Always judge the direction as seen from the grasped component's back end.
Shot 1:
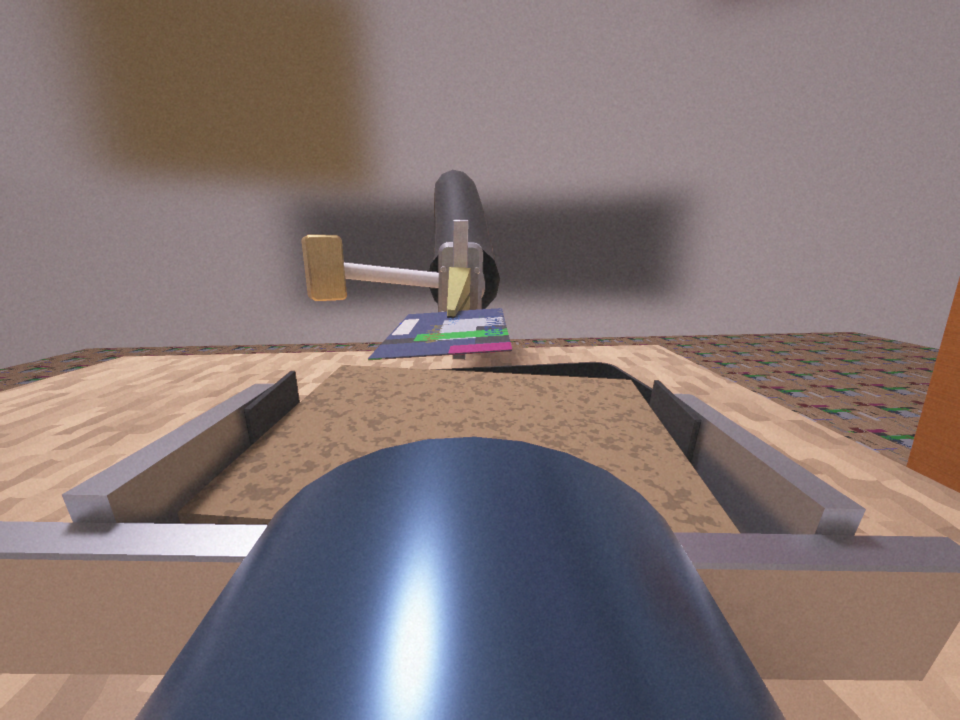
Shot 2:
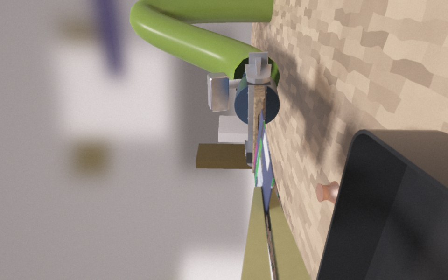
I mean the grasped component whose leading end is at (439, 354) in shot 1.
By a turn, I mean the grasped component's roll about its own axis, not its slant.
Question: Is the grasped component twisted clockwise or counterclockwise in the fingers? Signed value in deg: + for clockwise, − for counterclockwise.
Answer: 6
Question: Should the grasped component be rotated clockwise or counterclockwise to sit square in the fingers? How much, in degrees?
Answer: Counterclockwise, 6 degrees
